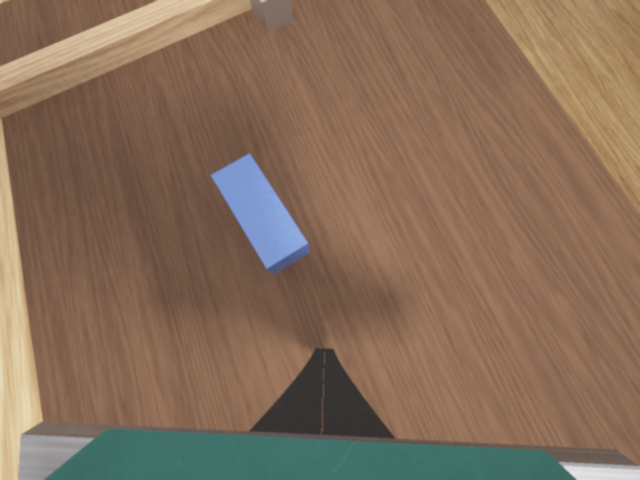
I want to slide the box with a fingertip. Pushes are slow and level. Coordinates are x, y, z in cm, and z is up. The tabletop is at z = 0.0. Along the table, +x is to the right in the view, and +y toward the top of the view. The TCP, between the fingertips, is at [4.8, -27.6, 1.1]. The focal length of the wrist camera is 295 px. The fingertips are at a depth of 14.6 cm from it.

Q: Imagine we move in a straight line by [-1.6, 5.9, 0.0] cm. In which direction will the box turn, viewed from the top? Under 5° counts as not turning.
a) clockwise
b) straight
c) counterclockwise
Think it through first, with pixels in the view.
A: The push goes from [324, 355] to [295, 240].
In the view, it goes mostly up.
The center of mass is at [261, 214].
The push's line passes right of the center of mass.
Pushing up, right of the center of mass, turns it counterclockwise.
Answer: c
